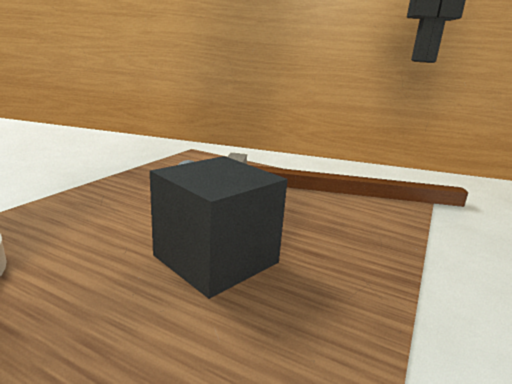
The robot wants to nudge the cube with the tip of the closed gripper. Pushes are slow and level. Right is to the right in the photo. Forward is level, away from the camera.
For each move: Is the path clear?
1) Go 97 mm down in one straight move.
Yes
